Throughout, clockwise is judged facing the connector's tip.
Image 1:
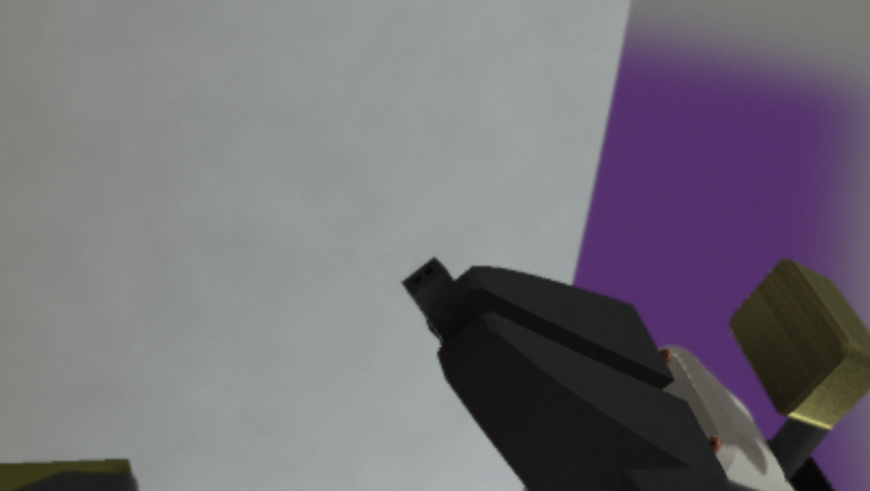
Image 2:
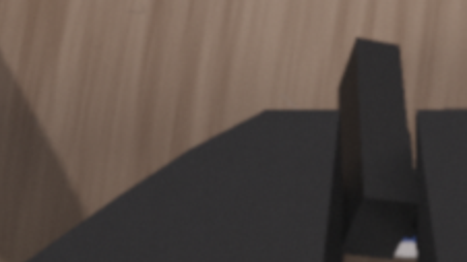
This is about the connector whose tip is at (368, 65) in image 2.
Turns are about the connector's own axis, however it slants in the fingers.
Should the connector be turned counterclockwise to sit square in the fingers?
no

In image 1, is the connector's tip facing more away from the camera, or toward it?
toward
